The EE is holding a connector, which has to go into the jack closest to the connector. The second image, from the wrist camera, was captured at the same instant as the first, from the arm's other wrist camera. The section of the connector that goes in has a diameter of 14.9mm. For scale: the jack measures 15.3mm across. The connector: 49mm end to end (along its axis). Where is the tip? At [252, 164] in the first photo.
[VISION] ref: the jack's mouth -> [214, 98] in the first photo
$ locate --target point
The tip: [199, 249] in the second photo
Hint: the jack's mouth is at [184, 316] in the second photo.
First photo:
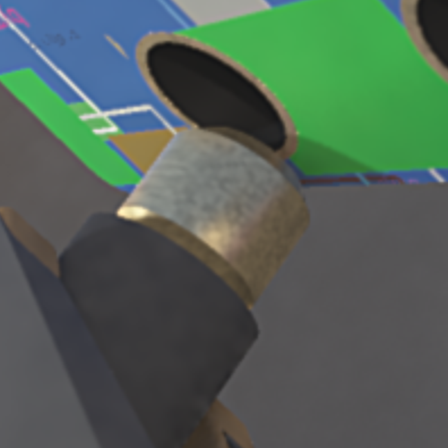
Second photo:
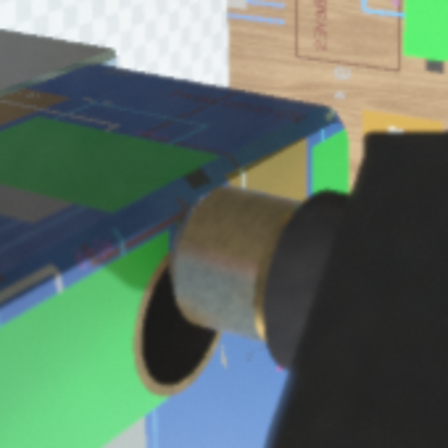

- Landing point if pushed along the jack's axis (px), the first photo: [260, 153]
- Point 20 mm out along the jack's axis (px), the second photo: [345, 363]
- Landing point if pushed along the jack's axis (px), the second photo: [189, 247]
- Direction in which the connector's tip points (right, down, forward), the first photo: [0.61, -0.74, 0.28]
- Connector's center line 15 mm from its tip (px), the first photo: [164, 287]
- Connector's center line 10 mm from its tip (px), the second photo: [278, 270]

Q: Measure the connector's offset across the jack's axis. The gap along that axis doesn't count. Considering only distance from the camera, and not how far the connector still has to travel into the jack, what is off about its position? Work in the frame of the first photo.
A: It is too far from the camera

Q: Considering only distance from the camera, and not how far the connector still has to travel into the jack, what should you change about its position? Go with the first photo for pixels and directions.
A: Move it closer to the camera
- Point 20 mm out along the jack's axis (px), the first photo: [90, 264]

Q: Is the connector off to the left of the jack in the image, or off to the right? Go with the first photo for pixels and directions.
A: It's off to the right.
